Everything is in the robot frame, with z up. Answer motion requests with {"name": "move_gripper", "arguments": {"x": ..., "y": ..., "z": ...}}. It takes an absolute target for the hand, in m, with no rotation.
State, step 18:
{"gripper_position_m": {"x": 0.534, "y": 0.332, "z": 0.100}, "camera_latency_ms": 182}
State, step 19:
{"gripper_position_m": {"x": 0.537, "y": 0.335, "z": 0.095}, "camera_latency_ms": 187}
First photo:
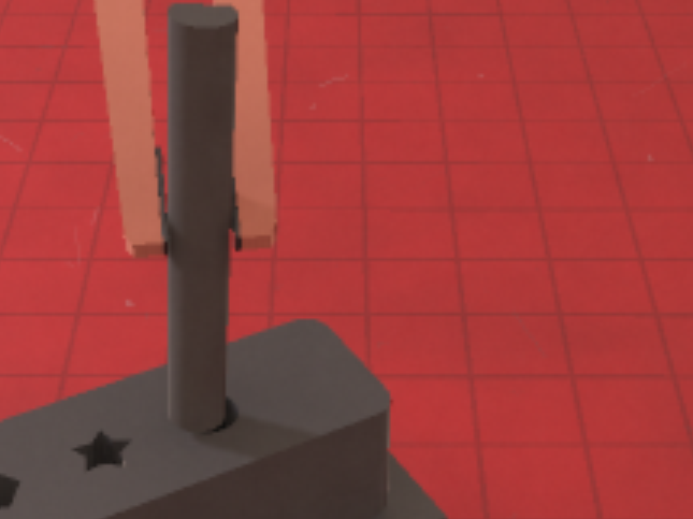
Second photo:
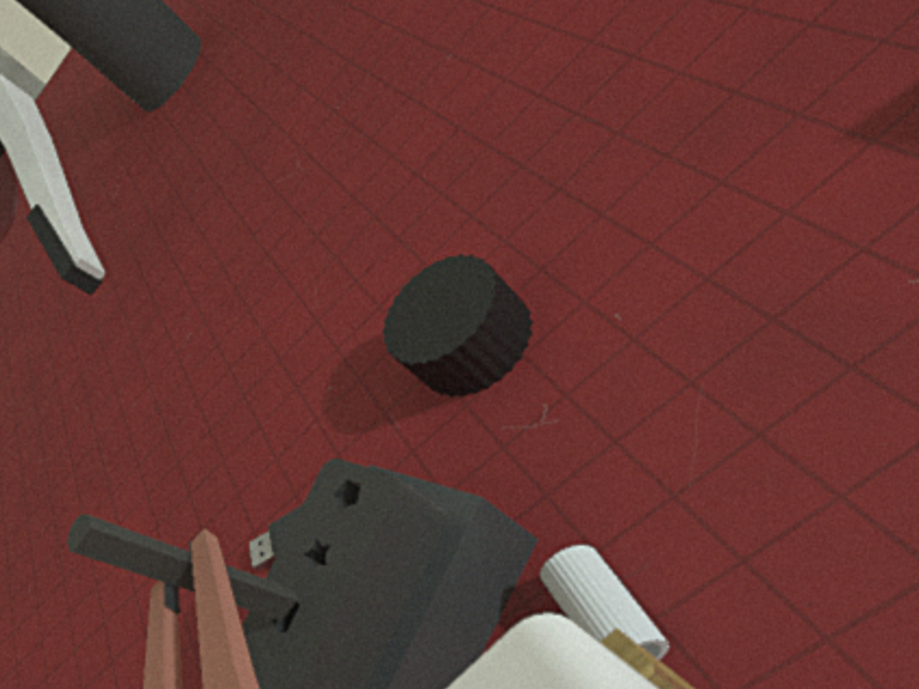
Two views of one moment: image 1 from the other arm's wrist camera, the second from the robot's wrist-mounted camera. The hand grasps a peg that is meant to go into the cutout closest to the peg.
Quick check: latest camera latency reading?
187 ms

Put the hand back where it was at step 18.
{"name": "move_gripper", "arguments": {"x": 0.534, "y": 0.332, "z": 0.100}}

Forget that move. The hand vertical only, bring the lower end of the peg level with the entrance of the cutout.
{"name": "move_gripper", "arguments": {"x": 0.537, "y": 0.335, "z": 0.093}}
